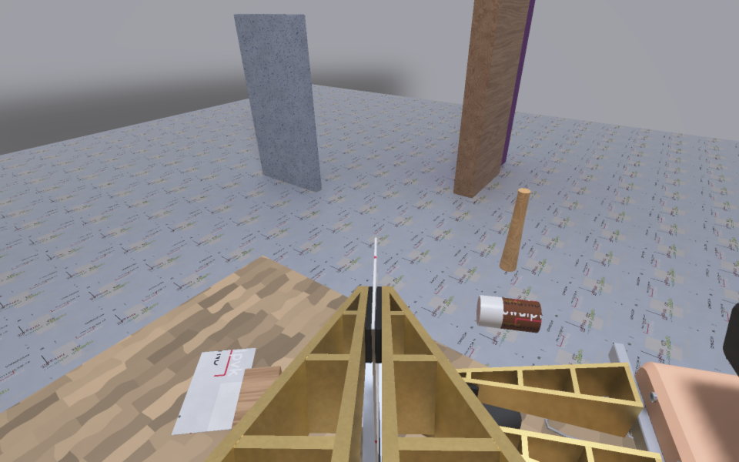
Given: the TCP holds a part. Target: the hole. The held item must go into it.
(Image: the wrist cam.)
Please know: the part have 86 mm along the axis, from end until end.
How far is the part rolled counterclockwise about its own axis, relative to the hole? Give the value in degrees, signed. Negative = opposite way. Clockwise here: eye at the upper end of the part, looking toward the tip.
-2

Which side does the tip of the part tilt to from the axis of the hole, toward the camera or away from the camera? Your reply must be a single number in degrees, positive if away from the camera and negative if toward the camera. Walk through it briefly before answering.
If it were straight, the part would be seen about 31° from end-on
It's seen about 34° from end-on
Its upper end leans 34 - 31 = 3° away from the camera, so its tip points toward the camera
=> -3

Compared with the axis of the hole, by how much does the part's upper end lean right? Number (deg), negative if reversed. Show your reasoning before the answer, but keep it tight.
Tip at [377, 425]
50 mm back along its center line: [376, 347]
If it were straight, that would be at [376, 352]
The difference has a component of 0.5 px left
At about 2.49 px/mm, that's 0.5 / 2.49 = 0.2 mm
Its upper end leans asin(0.2 / 50) = 0° that way
=> 0

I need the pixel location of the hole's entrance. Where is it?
[377, 437]

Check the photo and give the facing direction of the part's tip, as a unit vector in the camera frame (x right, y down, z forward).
[0.02, 0.87, 0.49]

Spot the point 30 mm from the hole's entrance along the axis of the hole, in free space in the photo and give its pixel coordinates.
[377, 398]

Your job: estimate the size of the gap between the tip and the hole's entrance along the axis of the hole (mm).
9.3 mm

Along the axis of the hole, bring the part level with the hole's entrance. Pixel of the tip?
[378, 436]
